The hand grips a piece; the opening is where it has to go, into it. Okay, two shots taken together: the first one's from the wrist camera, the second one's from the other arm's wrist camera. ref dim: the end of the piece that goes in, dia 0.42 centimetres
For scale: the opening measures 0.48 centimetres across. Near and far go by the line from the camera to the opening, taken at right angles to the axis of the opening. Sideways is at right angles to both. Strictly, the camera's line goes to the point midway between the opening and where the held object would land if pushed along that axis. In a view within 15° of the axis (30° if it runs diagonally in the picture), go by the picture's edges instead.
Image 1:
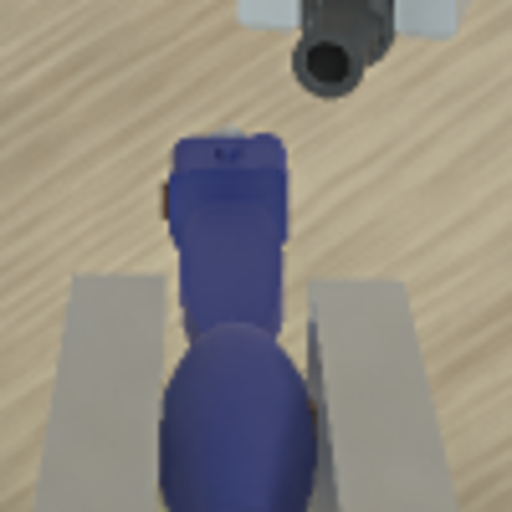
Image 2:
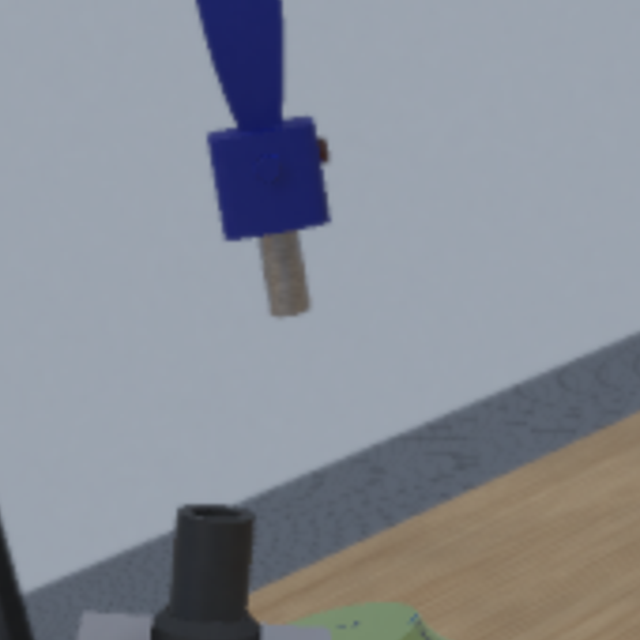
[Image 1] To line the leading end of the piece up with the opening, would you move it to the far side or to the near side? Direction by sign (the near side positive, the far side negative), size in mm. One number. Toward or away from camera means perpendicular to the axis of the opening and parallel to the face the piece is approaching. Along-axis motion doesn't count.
2.5
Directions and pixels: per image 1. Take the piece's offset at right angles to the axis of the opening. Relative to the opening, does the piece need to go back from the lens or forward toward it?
Forward toward the lens, 2.5 mm.
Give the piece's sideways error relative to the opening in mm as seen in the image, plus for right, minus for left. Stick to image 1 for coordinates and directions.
-5.1 mm
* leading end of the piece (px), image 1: (228, 146)
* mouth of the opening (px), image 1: (327, 64)
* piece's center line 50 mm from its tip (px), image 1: (233, 346)
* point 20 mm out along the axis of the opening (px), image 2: (233, 312)
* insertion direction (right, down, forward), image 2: [-0.09, 1.00, -0.04]
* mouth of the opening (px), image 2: (216, 512)
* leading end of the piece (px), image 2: (290, 311)
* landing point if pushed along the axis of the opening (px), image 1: (275, 61)
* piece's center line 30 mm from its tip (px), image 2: (241, 17)
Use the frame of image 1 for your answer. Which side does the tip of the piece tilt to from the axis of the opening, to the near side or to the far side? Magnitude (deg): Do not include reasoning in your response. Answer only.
far side, 14°
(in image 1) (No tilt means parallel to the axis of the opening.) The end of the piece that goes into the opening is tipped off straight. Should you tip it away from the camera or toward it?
toward
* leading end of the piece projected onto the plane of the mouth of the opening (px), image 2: (273, 516)
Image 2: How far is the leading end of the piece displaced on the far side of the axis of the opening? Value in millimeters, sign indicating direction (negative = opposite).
0.2
